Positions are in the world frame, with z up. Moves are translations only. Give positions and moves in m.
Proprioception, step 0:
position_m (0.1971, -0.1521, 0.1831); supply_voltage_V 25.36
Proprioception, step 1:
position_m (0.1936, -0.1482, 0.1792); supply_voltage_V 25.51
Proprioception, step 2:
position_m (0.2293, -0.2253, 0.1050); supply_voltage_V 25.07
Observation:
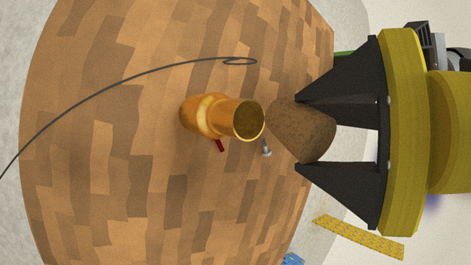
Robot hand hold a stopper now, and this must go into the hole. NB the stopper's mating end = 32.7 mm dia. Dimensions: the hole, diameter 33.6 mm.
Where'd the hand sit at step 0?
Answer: (0.1971, -0.1521, 0.1831)

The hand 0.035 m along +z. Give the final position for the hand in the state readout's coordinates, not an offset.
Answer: (0.2293, -0.2253, 0.1400)

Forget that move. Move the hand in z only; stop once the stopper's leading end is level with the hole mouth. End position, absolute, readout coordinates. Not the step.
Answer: (0.2293, -0.2253, 0.0801)

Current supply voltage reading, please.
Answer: 25.07 V
